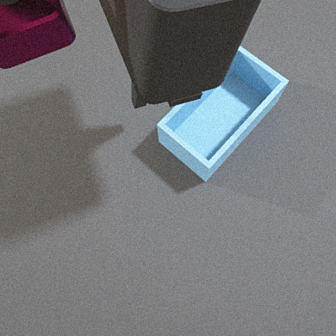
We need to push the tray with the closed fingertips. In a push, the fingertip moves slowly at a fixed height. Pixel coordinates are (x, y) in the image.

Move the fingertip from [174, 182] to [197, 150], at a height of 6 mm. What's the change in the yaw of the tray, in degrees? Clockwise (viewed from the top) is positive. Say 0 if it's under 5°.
0
